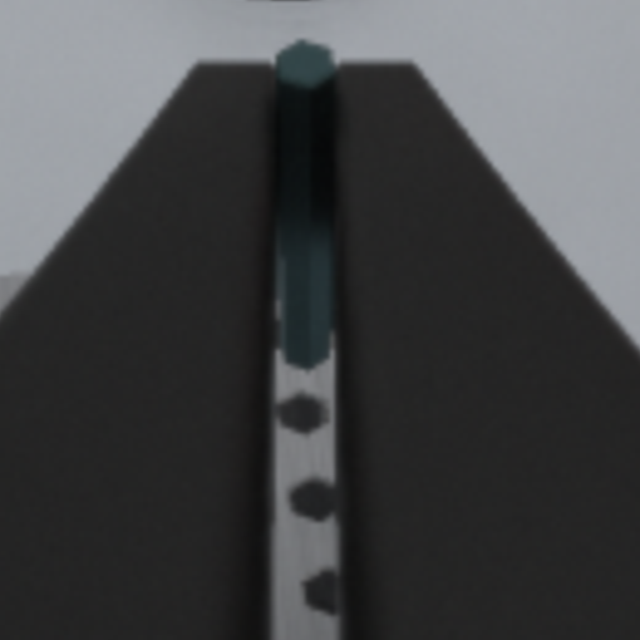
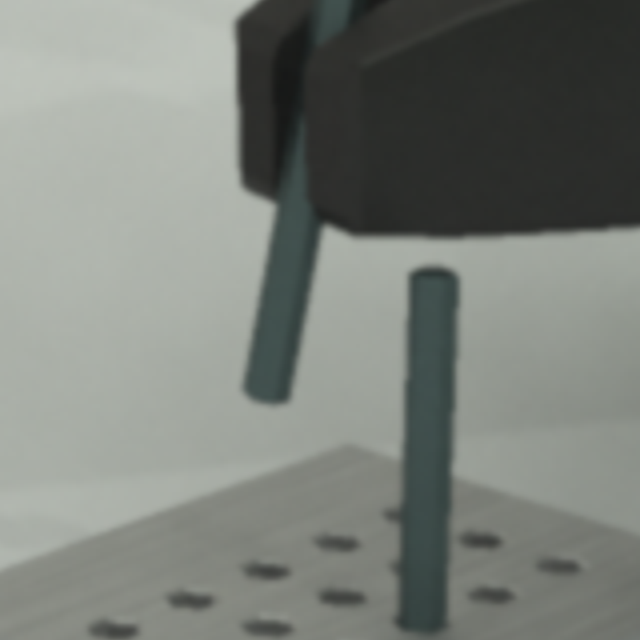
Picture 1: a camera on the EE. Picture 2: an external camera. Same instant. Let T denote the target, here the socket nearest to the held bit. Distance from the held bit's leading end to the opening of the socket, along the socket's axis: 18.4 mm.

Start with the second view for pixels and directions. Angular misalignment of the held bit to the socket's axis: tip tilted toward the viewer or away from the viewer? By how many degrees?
4 deg toward

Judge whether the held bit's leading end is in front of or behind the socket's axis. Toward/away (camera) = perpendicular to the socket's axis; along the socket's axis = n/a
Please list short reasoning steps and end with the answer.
The second view: tip at [265, 399], socket at [267, 569]
The first view: tip at [305, 350], socket at [315, 498]
Let g be the gap along the axis, d the offset away from the second view's camera, and s the offset to the right in the second view
s ≈ -0.5 mm
In the second view it looks 16.0 mm out along the axis: 0.93 g + 0.37 d = 16.0
In the first view it looks -2.4 mm across the axis (right is positive): 0.81 d - 0.59 s = -2.4
Solving: g = 18.5 mm, d = -3.3 mm
Final answer: In front

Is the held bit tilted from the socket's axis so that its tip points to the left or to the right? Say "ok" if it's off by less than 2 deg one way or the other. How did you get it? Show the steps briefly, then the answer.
Tip at [265, 399]
30 mm back along its center line: [324, 84]
If it were straight, that would be at [270, 83]
The difference has a component of 54.6 px to the right
At about 11.02 px/mm, that's 54.6 / 11.02 = 5.0 mm
Its top leans asin(5.0 / 30) = 10° that way, so its tip points to the left
Final answer: Left
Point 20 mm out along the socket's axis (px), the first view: [331, 361]
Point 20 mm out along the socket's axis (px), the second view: [270, 372]
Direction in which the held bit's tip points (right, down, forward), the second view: [-0.19, 0.91, 0.36]
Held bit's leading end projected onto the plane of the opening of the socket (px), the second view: [262, 581]
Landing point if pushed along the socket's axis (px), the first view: [293, 476]

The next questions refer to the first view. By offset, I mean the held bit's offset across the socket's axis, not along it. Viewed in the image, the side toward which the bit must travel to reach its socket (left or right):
Right

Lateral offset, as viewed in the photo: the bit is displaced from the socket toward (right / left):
Left
